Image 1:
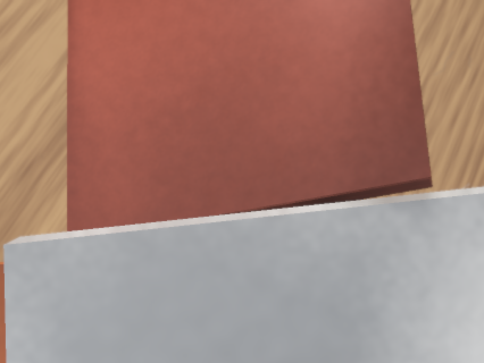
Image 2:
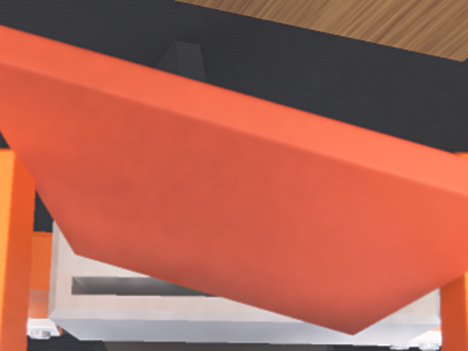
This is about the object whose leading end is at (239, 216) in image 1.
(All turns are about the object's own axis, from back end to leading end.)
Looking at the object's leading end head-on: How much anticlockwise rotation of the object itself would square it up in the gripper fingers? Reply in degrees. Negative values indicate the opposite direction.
-15.2
